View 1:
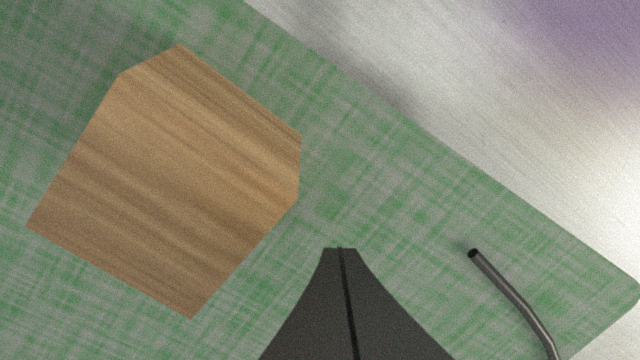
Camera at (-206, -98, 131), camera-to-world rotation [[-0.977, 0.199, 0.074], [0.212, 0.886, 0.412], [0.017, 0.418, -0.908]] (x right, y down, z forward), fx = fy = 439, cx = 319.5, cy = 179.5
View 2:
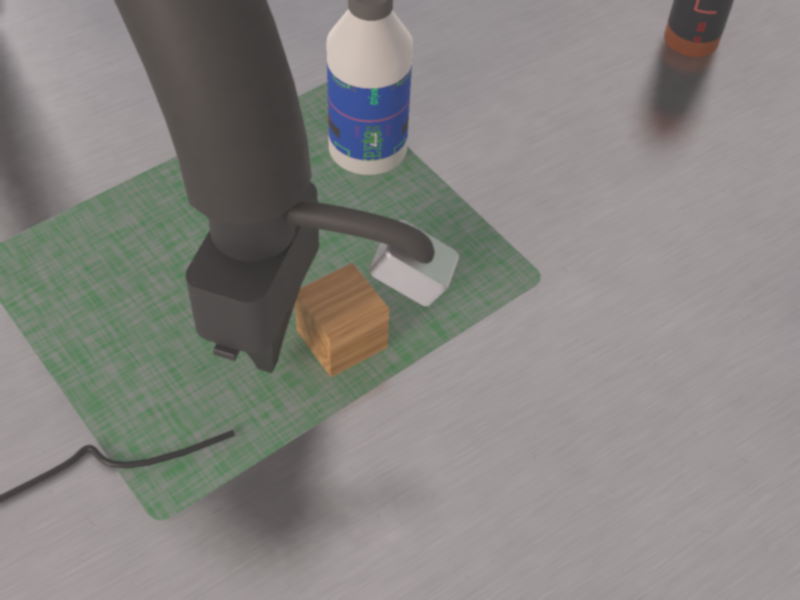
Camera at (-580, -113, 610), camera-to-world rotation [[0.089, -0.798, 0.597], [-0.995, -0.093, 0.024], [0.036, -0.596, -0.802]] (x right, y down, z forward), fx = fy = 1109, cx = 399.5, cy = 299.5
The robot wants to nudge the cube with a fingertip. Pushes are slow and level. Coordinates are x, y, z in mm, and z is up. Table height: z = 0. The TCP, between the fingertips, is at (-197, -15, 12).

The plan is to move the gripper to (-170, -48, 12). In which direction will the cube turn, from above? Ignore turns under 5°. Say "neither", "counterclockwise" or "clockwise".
neither
